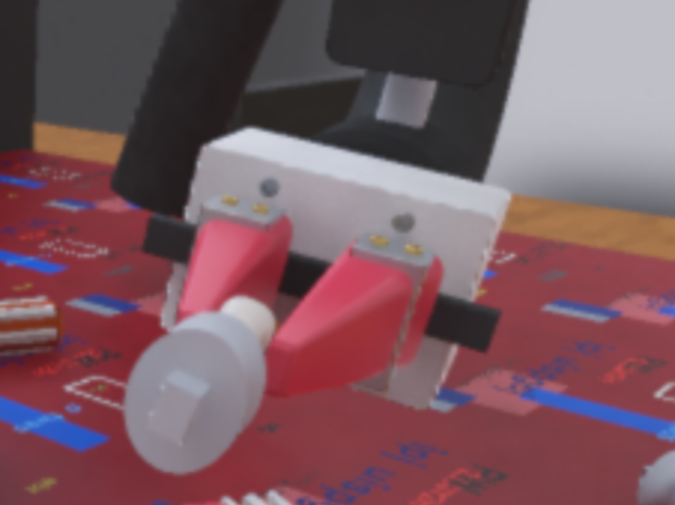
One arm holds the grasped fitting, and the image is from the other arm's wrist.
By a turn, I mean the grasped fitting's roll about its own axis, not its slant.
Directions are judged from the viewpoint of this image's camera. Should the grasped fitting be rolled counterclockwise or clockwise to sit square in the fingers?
counterclockwise
